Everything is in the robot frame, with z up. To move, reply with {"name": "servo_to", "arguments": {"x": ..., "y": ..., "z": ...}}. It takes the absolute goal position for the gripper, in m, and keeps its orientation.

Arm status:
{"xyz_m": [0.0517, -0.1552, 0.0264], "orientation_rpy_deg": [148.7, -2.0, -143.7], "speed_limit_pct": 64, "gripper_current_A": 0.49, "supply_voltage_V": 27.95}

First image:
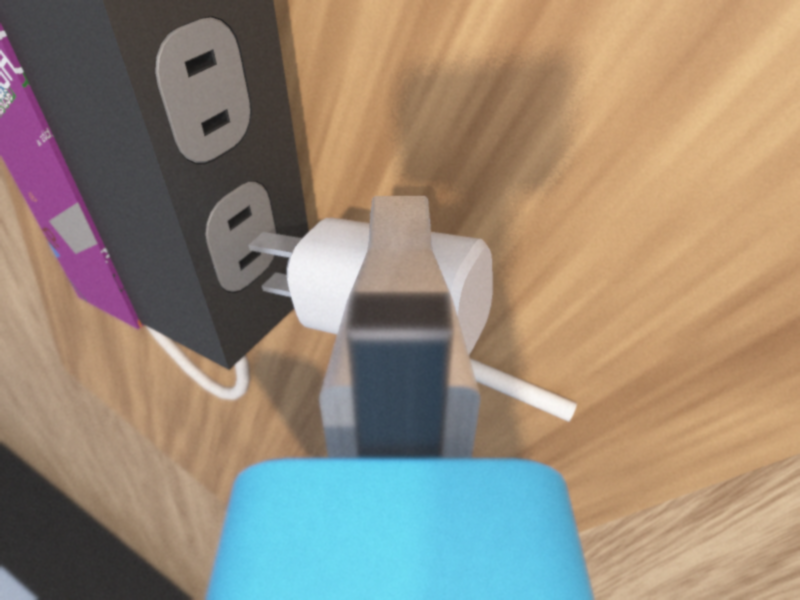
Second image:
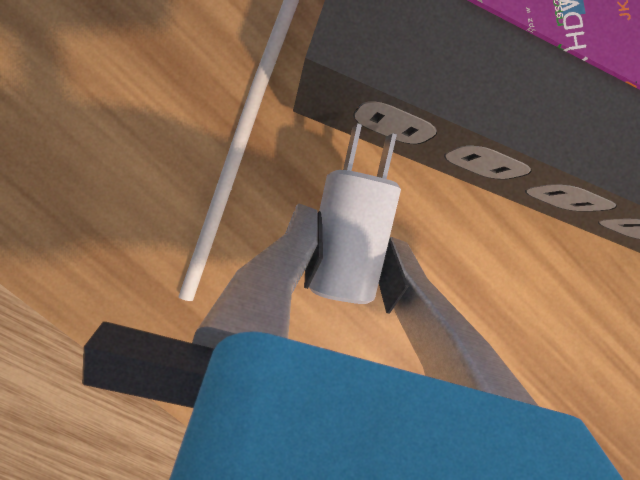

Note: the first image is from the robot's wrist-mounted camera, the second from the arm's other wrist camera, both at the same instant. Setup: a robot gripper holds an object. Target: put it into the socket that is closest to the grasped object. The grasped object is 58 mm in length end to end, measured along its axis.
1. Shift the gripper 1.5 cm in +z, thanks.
{"name": "servo_to", "arguments": {"x": 0.0517, "y": -0.1552, "z": 0.0414}}
